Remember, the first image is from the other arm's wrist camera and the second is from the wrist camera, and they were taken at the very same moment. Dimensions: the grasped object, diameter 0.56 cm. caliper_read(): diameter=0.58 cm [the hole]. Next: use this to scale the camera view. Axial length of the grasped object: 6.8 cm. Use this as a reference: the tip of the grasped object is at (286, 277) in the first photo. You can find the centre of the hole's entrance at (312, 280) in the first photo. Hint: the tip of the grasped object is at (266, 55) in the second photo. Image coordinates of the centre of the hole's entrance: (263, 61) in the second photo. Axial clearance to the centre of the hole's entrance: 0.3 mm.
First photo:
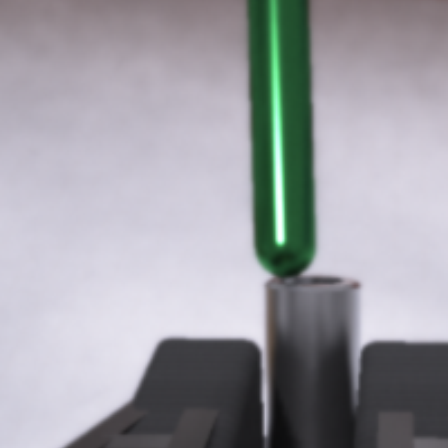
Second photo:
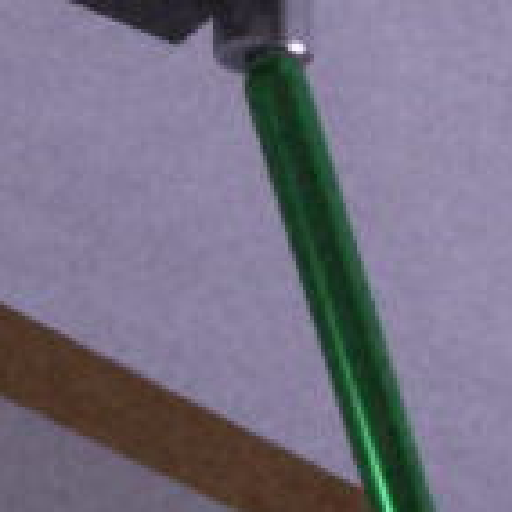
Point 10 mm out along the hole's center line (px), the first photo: (312, 163)
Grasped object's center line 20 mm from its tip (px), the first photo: (279, 51)
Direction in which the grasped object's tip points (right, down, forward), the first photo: [0.03, 1.00, -0.05]
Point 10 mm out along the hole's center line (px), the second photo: (263, 177)
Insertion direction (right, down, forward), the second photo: [0.00, -1.00, 0.02]
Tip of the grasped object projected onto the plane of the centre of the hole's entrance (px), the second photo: (266, 51)
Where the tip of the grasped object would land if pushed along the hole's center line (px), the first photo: (286, 281)

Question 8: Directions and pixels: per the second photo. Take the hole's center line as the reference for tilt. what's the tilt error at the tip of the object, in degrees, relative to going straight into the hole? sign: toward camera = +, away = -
+5°

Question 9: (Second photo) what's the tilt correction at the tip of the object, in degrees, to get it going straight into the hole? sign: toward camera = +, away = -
-5°

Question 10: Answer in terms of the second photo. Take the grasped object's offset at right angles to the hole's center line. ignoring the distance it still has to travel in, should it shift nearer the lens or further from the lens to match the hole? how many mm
further from the lens, 2.4 mm

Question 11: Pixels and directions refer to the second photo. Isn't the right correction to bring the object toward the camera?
No

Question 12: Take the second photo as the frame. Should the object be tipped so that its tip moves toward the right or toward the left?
Its tip should move toward the right.

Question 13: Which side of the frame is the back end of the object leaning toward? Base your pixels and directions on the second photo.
Right
